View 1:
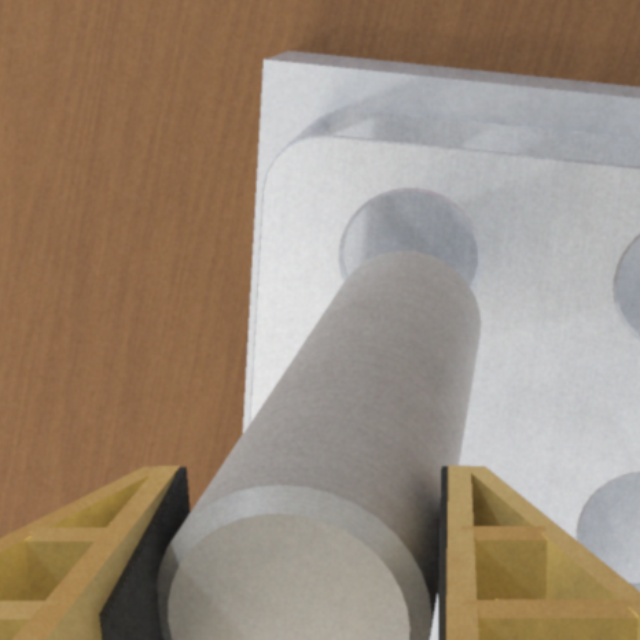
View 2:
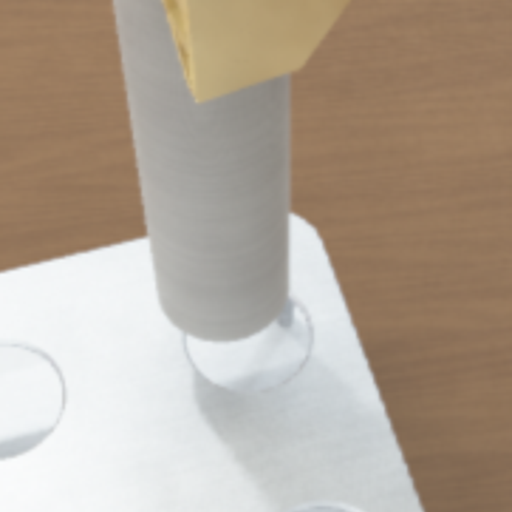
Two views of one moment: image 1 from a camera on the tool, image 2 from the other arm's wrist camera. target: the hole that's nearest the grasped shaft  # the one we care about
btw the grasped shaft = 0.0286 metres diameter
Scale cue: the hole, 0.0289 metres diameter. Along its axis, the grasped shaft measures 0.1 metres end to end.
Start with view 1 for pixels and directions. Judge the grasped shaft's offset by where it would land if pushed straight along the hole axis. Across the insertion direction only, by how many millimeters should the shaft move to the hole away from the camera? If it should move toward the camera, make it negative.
-6.0 mm
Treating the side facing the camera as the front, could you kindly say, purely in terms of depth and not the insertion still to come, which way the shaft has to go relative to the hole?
Toward the front
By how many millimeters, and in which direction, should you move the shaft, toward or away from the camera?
6.0 mm toward the camera
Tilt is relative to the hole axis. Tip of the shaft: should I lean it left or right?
Left.
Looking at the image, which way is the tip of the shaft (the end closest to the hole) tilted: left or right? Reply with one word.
right
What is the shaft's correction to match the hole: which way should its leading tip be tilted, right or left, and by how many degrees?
Left, 4.3 degrees
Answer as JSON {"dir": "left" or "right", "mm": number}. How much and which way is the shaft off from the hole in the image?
{"dir": "right", "mm": 1.3}
